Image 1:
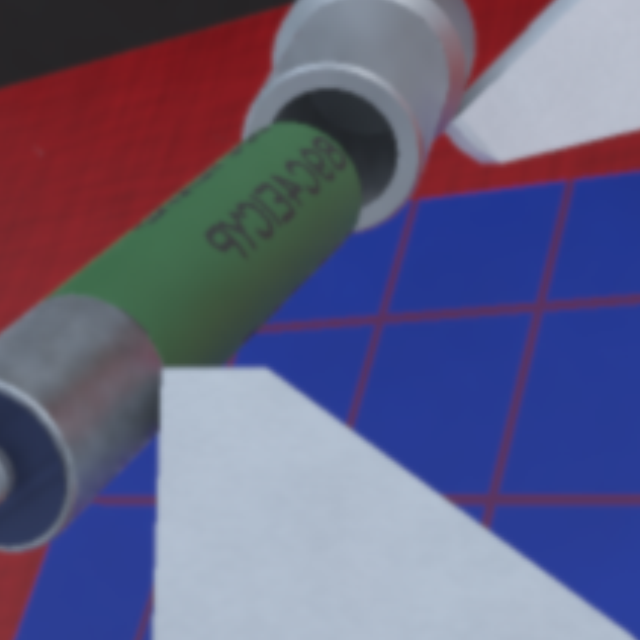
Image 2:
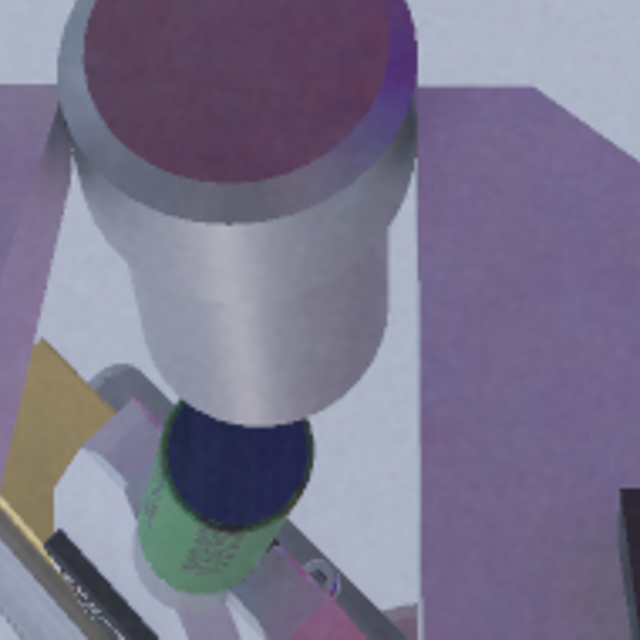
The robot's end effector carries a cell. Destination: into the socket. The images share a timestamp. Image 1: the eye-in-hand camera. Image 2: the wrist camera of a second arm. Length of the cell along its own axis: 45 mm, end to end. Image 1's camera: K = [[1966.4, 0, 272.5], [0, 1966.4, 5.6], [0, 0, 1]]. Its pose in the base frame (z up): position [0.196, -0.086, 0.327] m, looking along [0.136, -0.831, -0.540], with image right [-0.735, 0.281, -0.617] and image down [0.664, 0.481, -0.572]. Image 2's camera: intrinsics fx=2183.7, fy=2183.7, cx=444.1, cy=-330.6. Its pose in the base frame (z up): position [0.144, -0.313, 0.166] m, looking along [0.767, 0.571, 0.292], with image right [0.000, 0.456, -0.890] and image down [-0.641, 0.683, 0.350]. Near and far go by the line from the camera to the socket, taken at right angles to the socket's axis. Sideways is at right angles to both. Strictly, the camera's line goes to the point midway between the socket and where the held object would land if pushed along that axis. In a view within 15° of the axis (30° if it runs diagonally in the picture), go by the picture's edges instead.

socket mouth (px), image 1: [331, 151]
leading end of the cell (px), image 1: [297, 188]
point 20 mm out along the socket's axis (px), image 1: [289, 245]
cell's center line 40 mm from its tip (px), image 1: [25, 434]
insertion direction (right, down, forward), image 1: [0.18, -0.28, 0.94]
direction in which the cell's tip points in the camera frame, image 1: [0.39, -0.26, 0.88]
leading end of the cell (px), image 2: [238, 450]
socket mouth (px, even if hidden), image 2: [265, 306]
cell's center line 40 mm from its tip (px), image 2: [197, 538]
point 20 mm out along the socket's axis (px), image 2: [278, 423]
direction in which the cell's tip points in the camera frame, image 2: [0.16, -0.49, -0.86]
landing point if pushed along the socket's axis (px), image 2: [222, 347]
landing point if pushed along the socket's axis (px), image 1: [334, 109]
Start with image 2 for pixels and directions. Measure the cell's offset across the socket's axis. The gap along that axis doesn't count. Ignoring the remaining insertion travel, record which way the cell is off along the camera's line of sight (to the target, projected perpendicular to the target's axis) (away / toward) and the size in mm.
Toward, 2.1 mm
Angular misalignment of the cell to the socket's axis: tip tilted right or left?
right
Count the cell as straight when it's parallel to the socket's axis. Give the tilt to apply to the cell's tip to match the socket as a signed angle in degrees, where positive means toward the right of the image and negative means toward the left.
-7°
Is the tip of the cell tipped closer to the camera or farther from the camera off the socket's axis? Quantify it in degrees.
closer, 11 deg
